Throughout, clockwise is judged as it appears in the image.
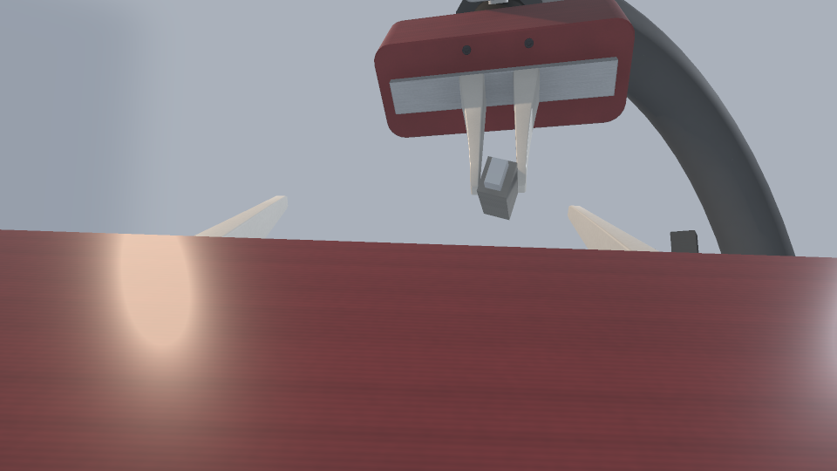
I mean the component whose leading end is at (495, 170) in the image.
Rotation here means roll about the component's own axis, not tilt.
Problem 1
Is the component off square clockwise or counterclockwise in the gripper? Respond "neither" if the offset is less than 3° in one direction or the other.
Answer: Clockwise

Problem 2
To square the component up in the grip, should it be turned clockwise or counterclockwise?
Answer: Counterclockwise
